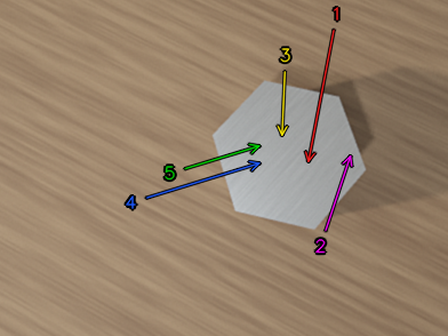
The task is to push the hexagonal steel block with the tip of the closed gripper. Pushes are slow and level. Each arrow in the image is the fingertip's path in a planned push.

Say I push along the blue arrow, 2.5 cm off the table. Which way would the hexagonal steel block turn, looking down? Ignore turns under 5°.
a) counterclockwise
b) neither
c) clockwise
b
